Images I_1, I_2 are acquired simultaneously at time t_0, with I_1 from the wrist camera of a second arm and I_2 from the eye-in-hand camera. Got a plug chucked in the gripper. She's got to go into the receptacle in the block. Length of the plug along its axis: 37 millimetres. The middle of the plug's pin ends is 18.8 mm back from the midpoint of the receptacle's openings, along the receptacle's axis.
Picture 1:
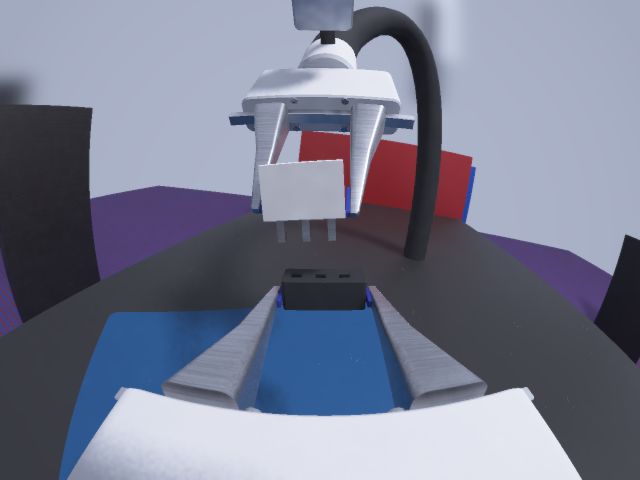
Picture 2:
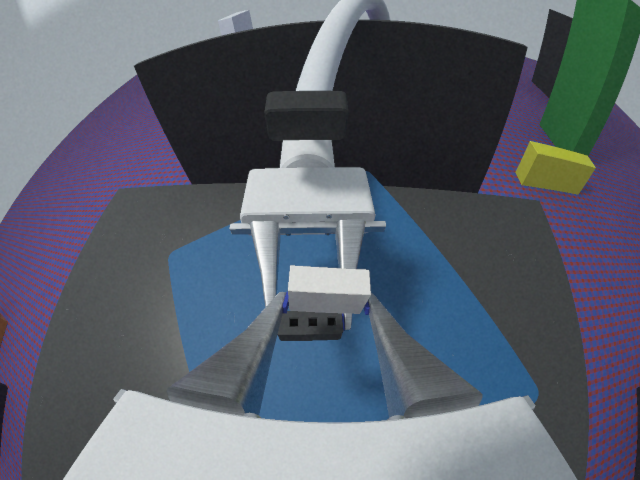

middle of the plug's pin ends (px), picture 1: [307, 240]
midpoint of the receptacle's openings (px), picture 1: [320, 275]
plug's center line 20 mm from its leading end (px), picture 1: [304, 198]
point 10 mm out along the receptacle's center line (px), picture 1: [319, 256]
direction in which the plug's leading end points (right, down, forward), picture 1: [0.05, 0.96, 0.28]
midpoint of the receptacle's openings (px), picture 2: [312, 321]
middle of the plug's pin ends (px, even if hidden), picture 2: [323, 309]
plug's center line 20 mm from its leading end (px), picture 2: [326, 295]
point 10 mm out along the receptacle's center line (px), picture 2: [312, 316]
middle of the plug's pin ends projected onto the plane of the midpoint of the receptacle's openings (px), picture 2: [322, 319]
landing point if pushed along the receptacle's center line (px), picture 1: [308, 276]

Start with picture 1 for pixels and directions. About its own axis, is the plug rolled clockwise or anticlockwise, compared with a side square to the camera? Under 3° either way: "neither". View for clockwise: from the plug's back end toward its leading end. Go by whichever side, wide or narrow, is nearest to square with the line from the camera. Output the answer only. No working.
clockwise

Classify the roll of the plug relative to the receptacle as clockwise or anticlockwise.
clockwise

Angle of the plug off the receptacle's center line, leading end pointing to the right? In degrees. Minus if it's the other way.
3.1

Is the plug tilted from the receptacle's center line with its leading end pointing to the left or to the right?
right

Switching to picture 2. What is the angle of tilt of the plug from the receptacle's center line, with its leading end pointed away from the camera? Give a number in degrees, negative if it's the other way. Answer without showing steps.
-0.2
